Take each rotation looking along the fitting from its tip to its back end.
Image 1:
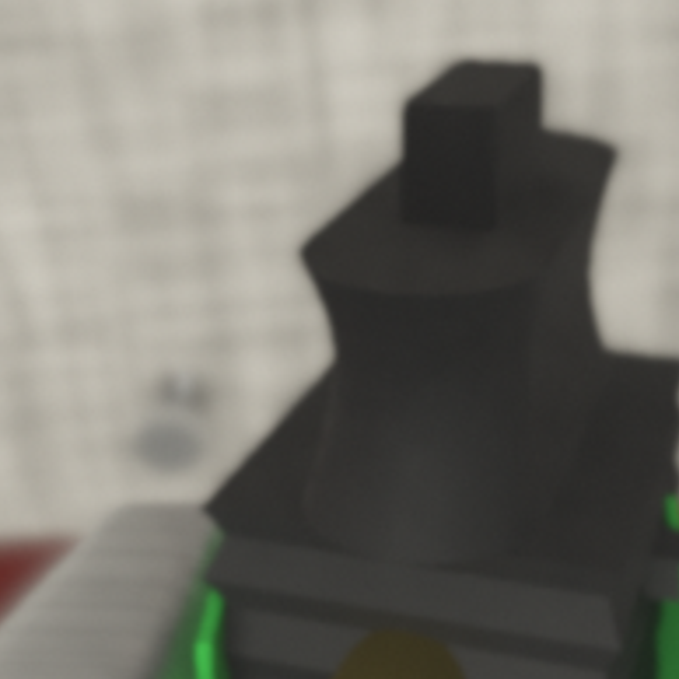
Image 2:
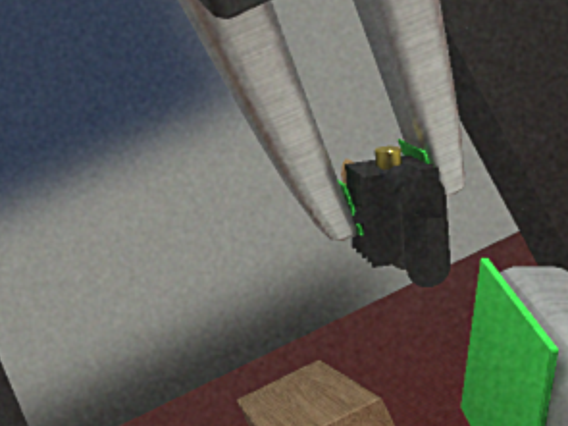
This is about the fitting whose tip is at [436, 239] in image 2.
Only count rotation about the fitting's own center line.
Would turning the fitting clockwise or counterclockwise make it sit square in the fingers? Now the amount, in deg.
Counterclockwise, 15°
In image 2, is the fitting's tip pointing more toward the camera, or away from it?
Toward
